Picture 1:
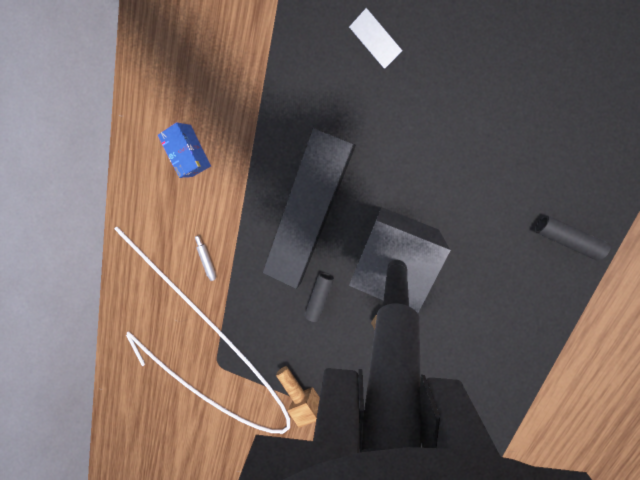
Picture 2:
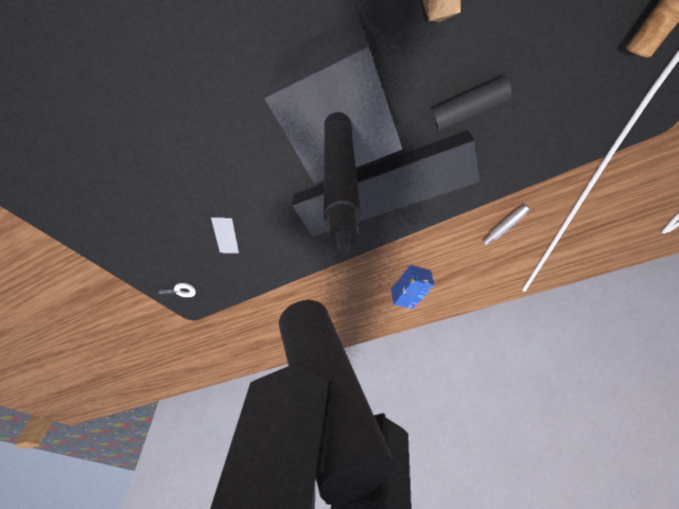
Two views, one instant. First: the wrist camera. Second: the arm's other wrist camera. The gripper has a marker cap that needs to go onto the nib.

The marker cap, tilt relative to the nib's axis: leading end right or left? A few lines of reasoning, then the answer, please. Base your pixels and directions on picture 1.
Leading end at x=398, y=317
30 mm back along its center line: x=393, y=393
If it were straight, that would be at x=397, y=365
The difference has a component of 3.6 px left
At about 3.47 px/mm, that's 3.6 / 3.47 = 1.0 mm
Its tail end leans asin(1.0 / 30) = 2° that way, so its leading end points right
So: Right

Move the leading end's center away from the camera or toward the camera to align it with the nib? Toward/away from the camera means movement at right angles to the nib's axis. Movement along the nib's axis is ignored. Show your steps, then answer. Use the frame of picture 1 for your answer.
Picture 1: leading end at x=398, y=317, nib at x=395, y=335
Picture 2: leading end at x=303, y=319, nib at x=344, y=250
Let g be the gap along the axis, d the offset away from picture 1's camera, and s the offset to the right in picture 1
s ≈ 1.0 mm
In picture 1 it looks -6.5 mm out along the axis: 0.5 g + 0.87 d - 0.01 s = -6.5
In picture 2 it looks 21.2 mm out along the axis: 0.71 g - 0.48 d - 0.52 s = 21.2
Solving: g = 18.4 mm, d = -18.0 mm
So: Away

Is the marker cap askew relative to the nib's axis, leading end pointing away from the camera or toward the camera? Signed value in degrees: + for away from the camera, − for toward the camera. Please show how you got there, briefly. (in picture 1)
If it were straight, the marker cap would be seen about 27° from end-on
It's seen about 49° from end-on
Its tail end leans 49 - 27 = 22° away from the camera, so its leading end points toward the camera
So: -22

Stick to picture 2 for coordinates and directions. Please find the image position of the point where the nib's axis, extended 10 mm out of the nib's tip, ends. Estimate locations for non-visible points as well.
x=345, y=273

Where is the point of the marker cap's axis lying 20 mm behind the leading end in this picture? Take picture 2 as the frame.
x=320, y=367

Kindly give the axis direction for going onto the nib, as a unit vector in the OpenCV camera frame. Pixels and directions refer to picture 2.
[-0.03, -0.72, 0.70]

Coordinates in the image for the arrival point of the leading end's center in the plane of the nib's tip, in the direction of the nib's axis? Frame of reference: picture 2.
x=306, y=275

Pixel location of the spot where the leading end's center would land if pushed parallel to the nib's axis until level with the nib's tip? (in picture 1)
x=398, y=297

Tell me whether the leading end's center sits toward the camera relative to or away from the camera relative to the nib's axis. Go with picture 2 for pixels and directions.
Away
